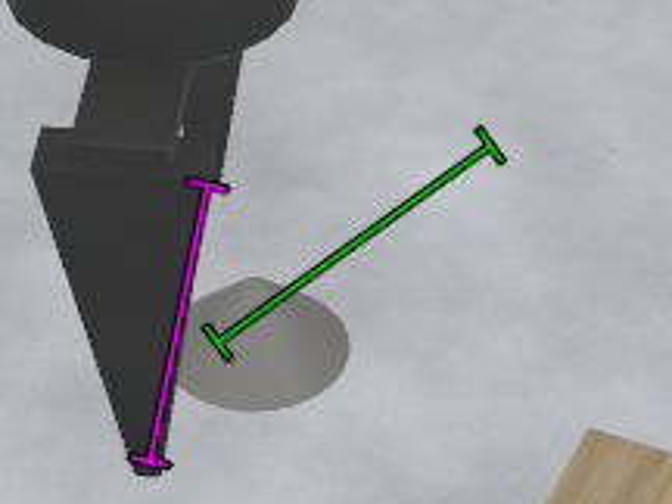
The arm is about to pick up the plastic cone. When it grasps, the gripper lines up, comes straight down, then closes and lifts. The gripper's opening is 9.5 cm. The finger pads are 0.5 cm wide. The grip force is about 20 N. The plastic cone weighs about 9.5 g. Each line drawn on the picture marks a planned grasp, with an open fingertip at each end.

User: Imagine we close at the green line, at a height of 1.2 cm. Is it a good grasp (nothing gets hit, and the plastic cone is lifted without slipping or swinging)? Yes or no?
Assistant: No
